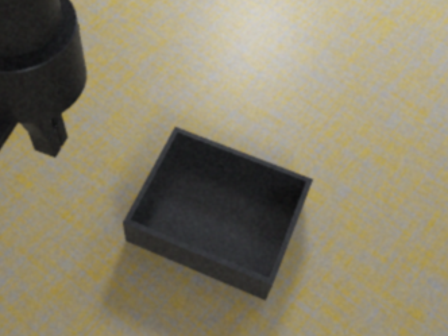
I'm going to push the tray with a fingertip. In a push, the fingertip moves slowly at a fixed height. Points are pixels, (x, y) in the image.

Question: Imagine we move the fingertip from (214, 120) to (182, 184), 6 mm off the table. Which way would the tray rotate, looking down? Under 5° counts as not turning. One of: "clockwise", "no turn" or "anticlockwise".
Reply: anticlockwise
